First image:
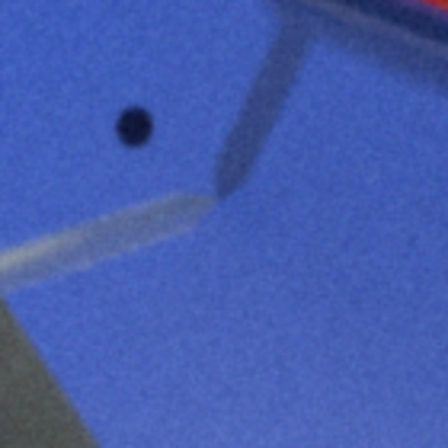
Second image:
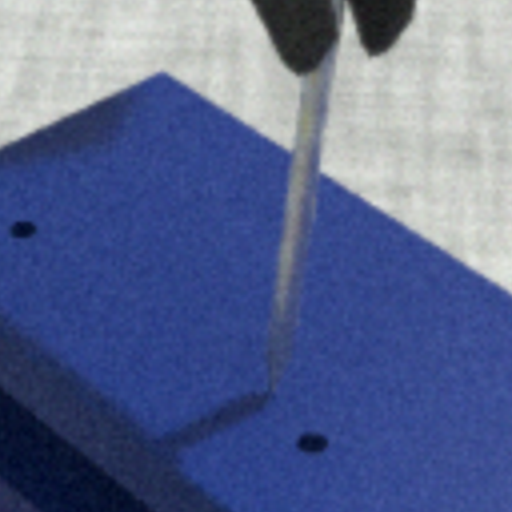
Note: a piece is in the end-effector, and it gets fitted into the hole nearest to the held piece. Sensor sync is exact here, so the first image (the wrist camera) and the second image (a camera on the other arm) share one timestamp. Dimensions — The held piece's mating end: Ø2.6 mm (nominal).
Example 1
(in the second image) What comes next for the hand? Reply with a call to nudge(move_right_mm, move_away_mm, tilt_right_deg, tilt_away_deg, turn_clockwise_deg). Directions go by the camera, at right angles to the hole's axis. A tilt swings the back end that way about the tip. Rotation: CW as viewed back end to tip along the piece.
nudge(3.8, -7.1, -6, -7, 0)
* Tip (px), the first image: [216, 200]
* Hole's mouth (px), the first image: [134, 126]
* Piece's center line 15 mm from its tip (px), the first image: [88, 242]
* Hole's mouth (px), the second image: [312, 443]
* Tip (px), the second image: [273, 390]
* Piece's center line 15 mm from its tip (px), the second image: [295, 238]
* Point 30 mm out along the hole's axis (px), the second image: [327, 131]
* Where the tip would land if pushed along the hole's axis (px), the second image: [273, 392]
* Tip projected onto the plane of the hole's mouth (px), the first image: [217, 200]
